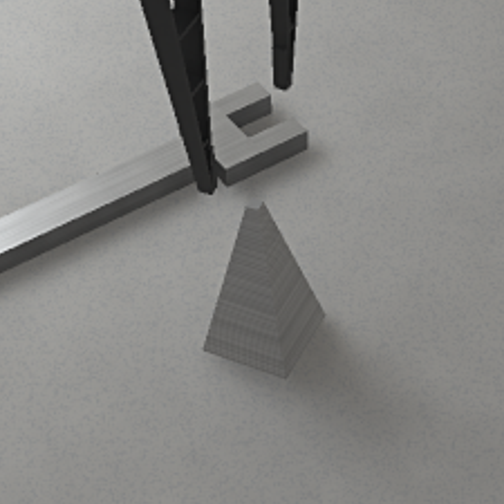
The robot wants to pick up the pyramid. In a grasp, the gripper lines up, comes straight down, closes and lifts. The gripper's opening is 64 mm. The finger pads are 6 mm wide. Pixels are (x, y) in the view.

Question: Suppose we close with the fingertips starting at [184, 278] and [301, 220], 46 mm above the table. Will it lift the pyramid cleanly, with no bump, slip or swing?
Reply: No.
